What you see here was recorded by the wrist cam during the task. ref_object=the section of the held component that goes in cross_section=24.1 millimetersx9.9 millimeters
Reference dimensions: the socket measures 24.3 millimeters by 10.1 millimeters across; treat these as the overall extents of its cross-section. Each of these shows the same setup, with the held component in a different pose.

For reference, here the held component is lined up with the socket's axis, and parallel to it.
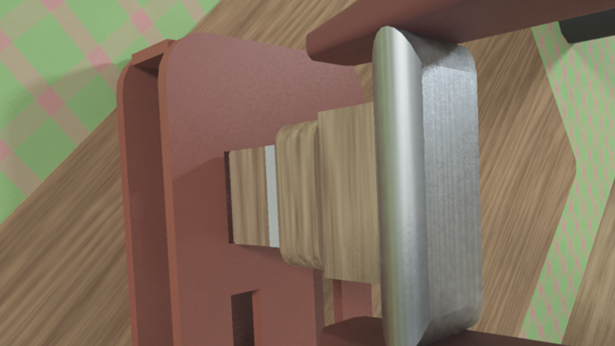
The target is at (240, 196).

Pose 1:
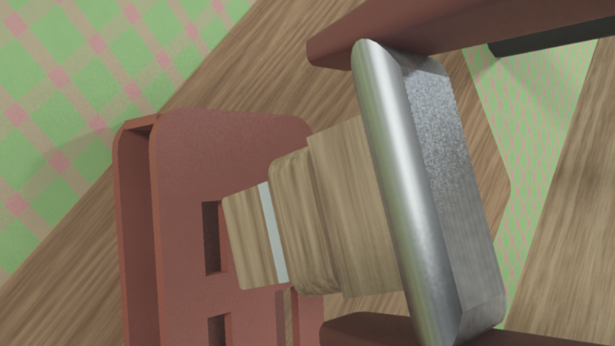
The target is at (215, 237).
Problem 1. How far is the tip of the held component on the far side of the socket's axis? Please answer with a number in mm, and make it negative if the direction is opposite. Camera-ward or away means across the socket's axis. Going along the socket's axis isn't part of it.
-18.2
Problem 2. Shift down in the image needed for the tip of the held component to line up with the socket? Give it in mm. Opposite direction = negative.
-0.9
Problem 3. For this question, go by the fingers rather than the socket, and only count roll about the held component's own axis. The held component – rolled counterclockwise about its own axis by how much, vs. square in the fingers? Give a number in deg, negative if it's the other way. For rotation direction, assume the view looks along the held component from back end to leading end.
0
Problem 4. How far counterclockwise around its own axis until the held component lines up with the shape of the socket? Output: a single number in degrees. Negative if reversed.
0
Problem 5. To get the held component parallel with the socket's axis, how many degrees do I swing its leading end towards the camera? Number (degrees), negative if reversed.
1
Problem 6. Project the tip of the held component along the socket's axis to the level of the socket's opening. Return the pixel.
(170, 238)
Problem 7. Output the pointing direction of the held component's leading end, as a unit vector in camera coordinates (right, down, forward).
[-0.67, 0.22, 0.71]

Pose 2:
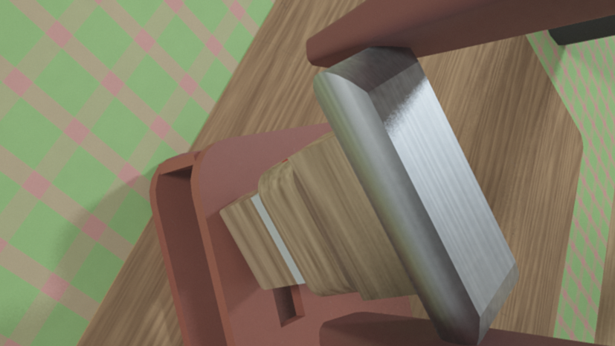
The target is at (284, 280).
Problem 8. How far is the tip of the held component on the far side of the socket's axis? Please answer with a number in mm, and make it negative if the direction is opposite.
-13.0
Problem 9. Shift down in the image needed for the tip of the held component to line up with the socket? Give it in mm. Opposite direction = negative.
10.9
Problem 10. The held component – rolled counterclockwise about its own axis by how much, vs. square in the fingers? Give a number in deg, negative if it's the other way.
23
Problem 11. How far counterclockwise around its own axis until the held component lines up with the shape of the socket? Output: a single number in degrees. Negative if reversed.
-15
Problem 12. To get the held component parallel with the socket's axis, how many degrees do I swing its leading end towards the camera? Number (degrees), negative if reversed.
2
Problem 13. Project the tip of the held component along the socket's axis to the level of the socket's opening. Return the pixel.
(247, 242)
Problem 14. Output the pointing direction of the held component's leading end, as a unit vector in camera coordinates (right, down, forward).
[-0.60, 0.22, 0.77]

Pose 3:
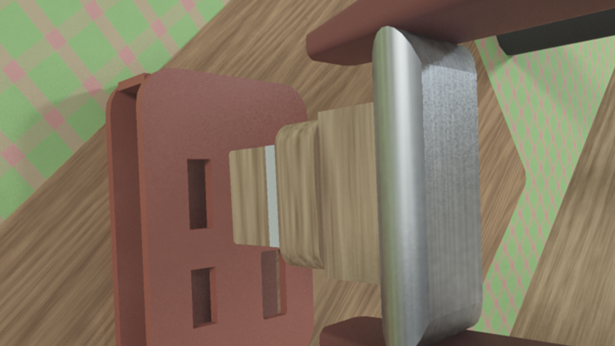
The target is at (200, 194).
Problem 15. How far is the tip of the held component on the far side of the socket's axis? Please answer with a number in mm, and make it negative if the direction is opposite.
-16.6
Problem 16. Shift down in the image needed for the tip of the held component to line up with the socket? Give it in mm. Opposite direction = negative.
-1.2
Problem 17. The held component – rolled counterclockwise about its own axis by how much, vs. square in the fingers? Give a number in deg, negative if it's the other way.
0
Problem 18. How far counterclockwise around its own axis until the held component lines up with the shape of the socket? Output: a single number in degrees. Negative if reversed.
-1
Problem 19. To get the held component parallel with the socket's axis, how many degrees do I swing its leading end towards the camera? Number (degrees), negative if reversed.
0
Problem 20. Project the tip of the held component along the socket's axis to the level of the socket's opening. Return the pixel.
(159, 199)
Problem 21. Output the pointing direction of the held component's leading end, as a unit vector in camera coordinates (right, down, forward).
[-0.65, -0.01, 0.76]

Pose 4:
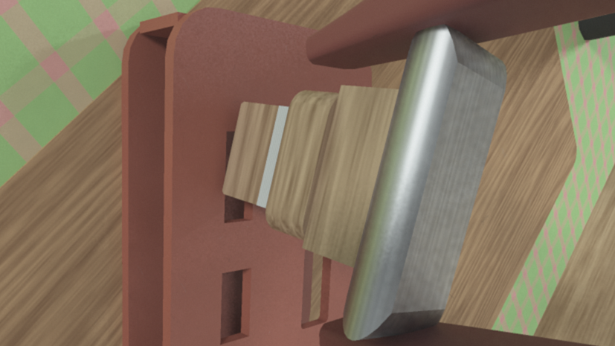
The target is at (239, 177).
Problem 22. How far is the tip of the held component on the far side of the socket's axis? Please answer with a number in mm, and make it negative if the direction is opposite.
-1.0
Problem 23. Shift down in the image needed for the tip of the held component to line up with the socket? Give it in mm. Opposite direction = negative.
7.1
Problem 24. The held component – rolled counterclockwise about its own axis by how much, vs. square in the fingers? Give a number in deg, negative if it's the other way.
-9
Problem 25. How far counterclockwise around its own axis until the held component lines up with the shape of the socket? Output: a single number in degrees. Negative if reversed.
9
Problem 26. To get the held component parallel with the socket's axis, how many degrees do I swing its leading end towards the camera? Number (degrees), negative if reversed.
0
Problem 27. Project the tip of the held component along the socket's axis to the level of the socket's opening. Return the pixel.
(239, 150)
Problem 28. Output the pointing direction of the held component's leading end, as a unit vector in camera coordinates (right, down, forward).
[-0.64, -0.23, 0.73]

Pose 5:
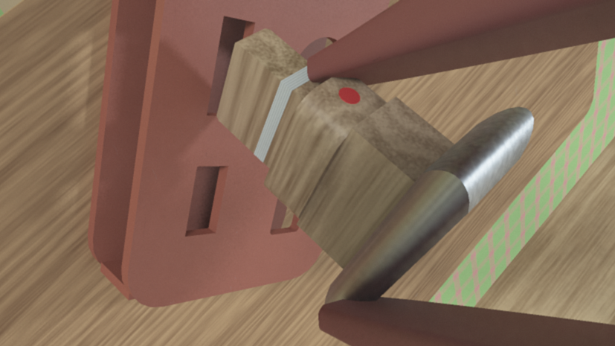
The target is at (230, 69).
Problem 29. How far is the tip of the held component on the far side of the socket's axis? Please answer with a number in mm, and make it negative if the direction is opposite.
-4.3
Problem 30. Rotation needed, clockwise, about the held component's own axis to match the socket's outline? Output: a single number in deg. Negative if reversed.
24
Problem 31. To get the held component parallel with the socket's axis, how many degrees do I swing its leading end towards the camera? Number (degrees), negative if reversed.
-23
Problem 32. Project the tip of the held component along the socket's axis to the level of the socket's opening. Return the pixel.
(217, 67)
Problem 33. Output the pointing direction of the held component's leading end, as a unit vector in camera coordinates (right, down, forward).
[-0.69, -0.68, 0.26]

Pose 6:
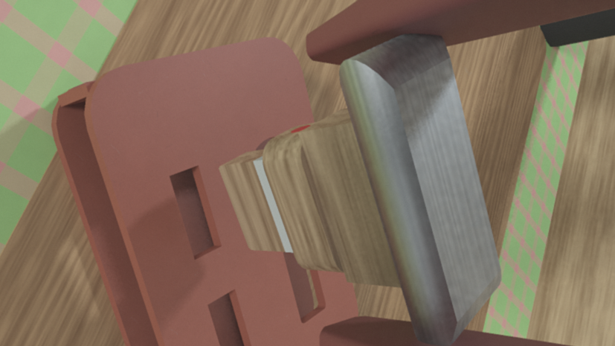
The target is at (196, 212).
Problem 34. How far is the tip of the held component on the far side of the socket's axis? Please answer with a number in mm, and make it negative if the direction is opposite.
6.7
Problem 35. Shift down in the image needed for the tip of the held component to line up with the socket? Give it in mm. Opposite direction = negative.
2.7
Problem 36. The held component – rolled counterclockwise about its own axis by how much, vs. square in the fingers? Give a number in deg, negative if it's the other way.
21
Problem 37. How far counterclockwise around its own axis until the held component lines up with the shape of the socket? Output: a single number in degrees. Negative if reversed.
-5
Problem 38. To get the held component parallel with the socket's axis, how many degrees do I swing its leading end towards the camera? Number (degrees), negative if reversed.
0
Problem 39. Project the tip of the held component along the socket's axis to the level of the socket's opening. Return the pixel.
(215, 202)
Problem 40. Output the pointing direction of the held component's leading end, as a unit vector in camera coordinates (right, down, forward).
[-0.64, 0.02, 0.77]
